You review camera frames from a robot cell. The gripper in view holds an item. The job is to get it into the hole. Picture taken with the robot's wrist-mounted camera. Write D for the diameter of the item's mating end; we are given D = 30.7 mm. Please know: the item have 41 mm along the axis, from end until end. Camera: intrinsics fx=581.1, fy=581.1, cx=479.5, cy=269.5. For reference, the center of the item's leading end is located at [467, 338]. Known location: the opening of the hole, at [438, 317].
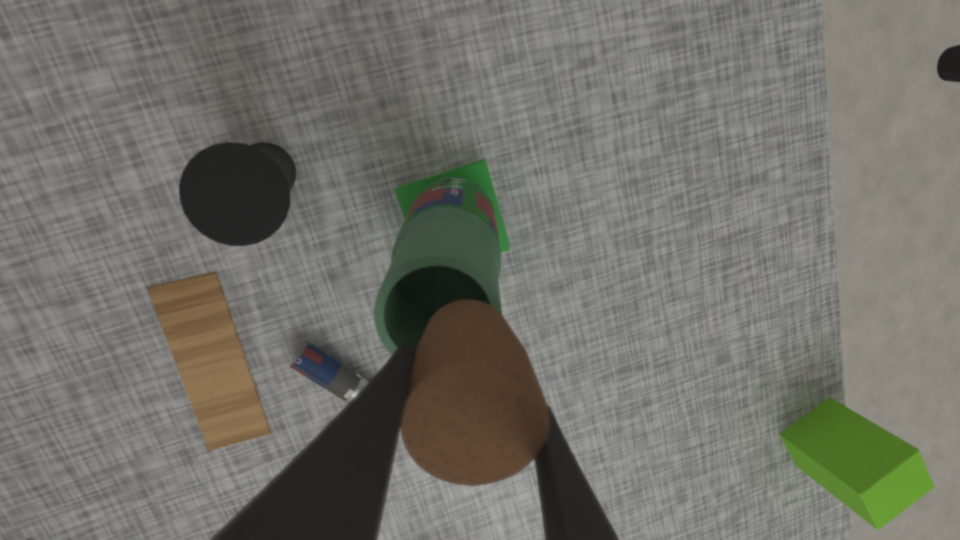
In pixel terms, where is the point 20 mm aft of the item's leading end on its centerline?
[470, 375]
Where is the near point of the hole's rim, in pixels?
[442, 265]
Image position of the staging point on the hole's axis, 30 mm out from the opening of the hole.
[430, 367]
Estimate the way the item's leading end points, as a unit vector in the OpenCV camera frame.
[-0.06, -0.35, 0.93]
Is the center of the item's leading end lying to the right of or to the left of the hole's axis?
right
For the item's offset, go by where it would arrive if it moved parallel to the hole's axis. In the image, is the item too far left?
No
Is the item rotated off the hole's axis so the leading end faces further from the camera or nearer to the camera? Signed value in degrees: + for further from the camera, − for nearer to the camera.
-1
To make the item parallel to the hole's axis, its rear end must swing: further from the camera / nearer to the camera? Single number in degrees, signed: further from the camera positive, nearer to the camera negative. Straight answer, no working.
-1
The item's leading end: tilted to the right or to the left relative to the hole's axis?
left
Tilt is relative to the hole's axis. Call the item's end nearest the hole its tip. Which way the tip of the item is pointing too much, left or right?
It points too much to the left.
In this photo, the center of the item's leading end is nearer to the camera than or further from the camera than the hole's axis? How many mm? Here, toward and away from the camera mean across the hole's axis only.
3.8 mm further
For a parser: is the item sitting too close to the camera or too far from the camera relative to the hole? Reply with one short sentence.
It is too far from the camera.
